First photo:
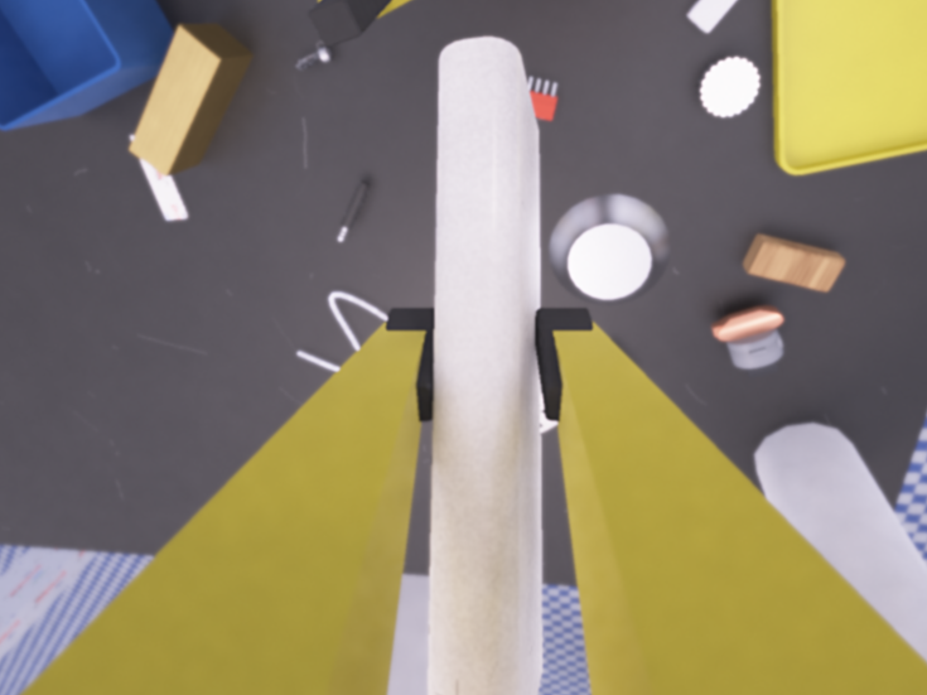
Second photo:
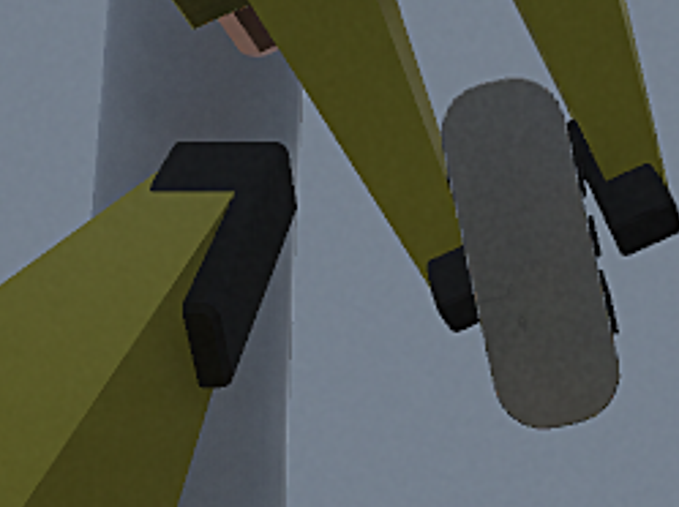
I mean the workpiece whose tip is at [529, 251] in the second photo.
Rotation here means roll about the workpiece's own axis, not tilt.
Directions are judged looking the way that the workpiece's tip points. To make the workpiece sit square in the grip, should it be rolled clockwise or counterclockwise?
Clockwise
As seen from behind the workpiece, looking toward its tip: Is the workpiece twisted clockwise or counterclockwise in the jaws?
Counterclockwise
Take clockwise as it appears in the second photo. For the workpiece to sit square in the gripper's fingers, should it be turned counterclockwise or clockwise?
Counterclockwise
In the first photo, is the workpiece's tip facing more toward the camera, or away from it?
Away
